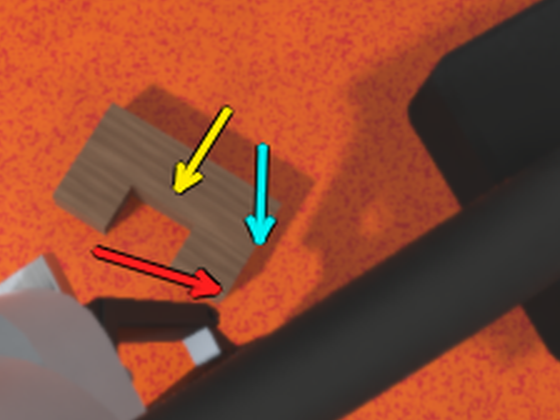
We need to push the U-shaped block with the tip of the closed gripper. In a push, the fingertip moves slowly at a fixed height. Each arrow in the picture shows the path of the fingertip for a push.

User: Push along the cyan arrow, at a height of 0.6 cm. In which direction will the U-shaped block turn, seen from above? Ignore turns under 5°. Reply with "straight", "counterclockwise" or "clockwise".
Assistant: clockwise
